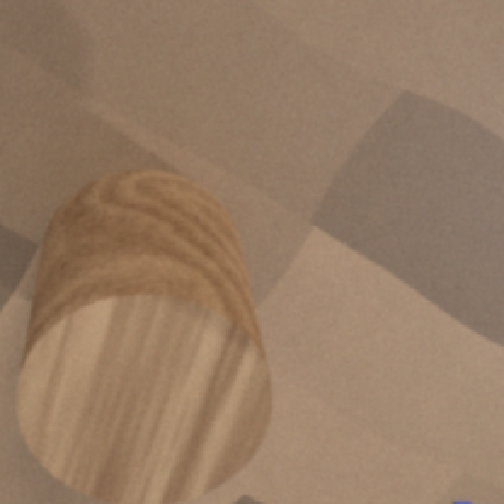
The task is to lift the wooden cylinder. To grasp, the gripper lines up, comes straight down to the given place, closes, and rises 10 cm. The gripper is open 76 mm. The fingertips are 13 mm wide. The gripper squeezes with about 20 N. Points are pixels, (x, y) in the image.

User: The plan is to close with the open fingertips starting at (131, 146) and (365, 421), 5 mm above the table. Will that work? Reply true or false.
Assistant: false
